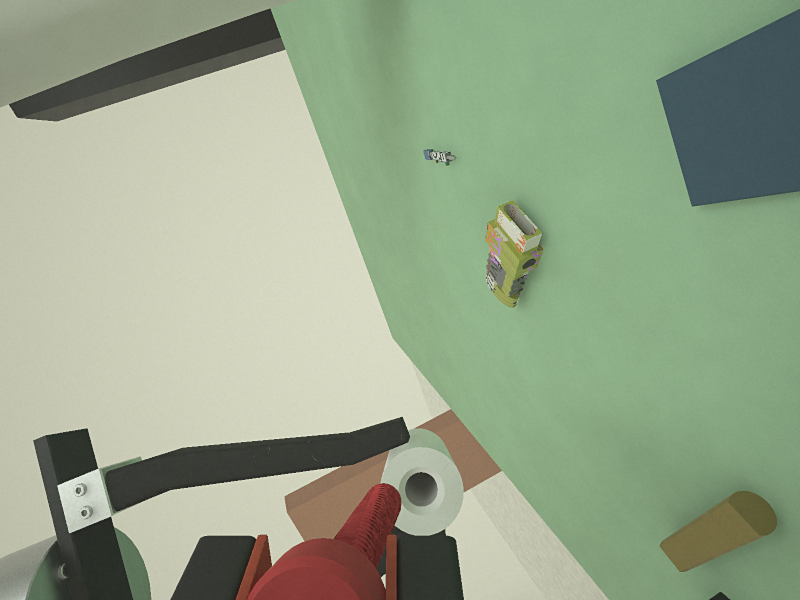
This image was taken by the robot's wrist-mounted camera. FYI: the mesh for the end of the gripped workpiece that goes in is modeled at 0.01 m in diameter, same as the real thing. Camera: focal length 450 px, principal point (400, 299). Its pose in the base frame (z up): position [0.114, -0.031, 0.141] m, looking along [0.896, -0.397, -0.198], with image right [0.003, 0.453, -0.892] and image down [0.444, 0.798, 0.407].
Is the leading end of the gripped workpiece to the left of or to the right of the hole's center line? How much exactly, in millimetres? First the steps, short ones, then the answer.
Tip at (384, 501), hole at (421, 490)
Gap along the axis ≈ 20.5 mm
Pushed straight in, it lands at (387, 484)
Its miss has a component of 33.7 px to the left
Scale that way ≈ 3.19 px/mm
Offset = 33.7 / 3.19 = 10.6 mm
Answer: Left, 10.6 mm
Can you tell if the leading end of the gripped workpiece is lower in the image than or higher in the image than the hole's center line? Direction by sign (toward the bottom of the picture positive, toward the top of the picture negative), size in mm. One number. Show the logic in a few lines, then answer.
Tip at (384, 501), hole at (421, 490)
Gap along the axis ≈ 20.5 mm
Pushed straight in, it lands at (387, 484)
Its miss has a component of 6.6 px toward the top of the picture
Scale that way ≈ 3.37 px/mm
Offset = 6.6 / 3.37 = 2.0 mm
Answer: -2.0
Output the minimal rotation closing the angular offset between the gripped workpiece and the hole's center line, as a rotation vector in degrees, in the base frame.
[-2, -5, -2]
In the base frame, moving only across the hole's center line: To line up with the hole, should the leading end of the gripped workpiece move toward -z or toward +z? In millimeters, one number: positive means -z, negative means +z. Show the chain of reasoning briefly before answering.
Move to the right ≈ 10.6 mm, along [-0.02, 0.46, -0.89]
Move toward the bottom of the picture ≈ 2.0 mm, along [0.28, 0.85, 0.44]
z: 10.6 × -0.89 + 2.0 × 0.44 = -8.6 mm
Answer: 8.6
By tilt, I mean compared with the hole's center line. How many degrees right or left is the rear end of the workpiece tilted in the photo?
5° left.
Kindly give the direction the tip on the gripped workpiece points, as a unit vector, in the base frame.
[0.95, -0.20, -0.23]
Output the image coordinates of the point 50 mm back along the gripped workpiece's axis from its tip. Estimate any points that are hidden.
(336, 586)
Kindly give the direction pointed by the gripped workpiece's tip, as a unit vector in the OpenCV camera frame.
[0.12, 0.17, 0.98]
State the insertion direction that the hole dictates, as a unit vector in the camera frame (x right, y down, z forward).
[0.02, 0.17, 0.98]
